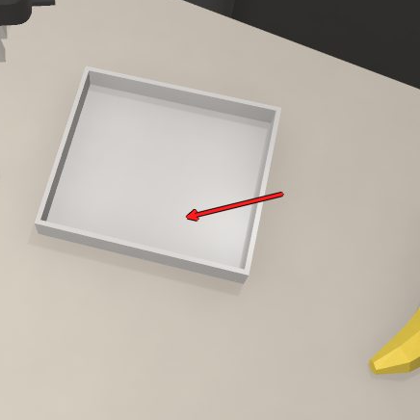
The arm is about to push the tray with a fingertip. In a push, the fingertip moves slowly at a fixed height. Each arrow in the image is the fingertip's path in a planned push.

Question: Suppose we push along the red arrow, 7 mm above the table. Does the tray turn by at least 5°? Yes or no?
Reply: Yes
